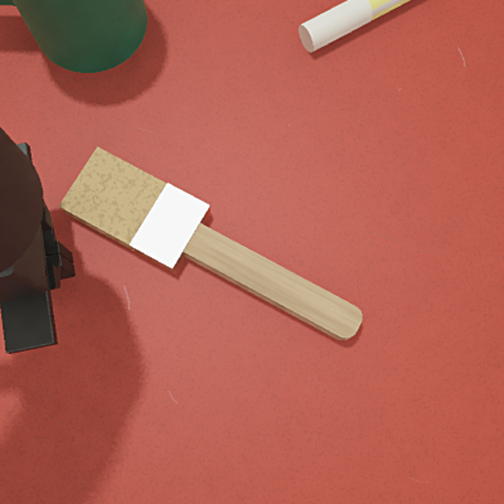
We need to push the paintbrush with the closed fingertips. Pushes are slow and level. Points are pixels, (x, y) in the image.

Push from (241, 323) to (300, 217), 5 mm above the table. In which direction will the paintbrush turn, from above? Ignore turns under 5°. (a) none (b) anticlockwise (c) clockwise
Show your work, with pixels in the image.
In the image, it goes mostly up.
The center of mass is at (192, 240).
The push's line passes right of the center of mass.
Pushing up, right of the center of mass, turns it counterclockwise.
Answer: b
